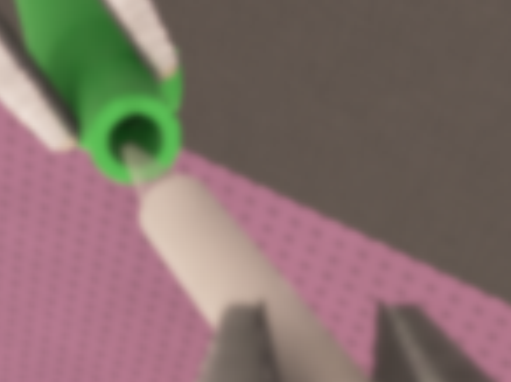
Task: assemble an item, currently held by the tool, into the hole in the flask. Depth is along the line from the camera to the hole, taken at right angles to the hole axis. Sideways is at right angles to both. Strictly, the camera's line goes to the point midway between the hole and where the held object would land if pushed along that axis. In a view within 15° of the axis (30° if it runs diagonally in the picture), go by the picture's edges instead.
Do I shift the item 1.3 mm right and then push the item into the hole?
Not yet. Swing the item's tail end 8 deg left and 9 deg toward the camera, pivoting on its tip. Then make that move, and guide it straight in.
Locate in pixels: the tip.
[128, 149]
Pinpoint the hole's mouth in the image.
[135, 141]
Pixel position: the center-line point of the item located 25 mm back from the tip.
[198, 238]
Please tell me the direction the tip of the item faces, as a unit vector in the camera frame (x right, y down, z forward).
[-0.33, -0.52, 0.79]
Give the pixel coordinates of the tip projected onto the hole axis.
[138, 148]
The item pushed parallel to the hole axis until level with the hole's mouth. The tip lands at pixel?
[125, 142]
